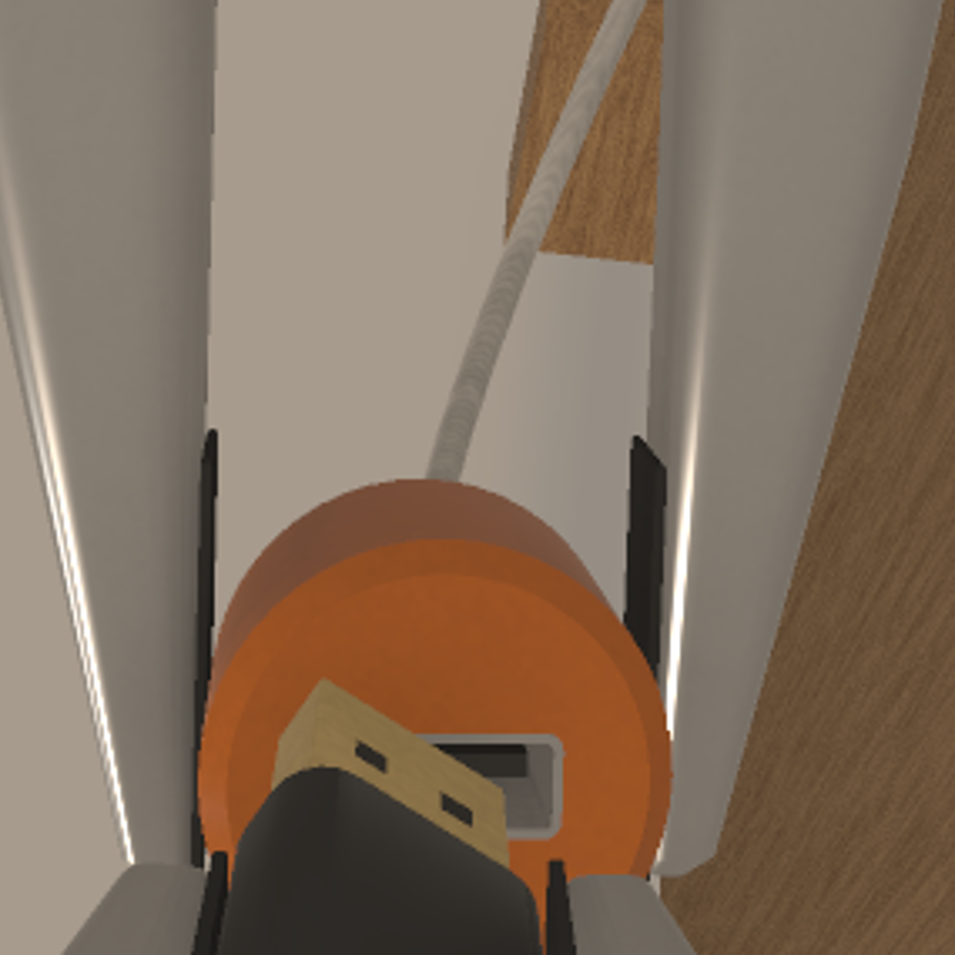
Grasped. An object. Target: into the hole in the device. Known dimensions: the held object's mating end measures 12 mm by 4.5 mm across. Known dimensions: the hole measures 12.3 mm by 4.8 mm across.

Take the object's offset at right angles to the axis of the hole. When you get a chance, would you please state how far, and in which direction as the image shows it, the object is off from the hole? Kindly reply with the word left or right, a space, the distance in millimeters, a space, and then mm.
left 2.5 mm

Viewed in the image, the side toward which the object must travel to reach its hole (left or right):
Right

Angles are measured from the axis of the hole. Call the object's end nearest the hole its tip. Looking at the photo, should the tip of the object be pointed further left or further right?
It should be pointed further left.

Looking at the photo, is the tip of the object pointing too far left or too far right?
It's pointing too far right.

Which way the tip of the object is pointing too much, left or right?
It points too much to the right.

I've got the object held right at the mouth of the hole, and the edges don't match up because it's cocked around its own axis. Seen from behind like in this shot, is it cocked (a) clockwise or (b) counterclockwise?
a

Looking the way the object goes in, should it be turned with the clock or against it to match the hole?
Against it

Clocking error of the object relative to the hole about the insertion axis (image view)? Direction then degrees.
CW 32 deg

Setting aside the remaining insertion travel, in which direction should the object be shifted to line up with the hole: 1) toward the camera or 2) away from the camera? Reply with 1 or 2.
2

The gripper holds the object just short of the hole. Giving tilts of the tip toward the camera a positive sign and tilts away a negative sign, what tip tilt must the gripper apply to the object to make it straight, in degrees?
-7°

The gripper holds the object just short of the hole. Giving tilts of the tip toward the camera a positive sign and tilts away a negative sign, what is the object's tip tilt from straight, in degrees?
+7°
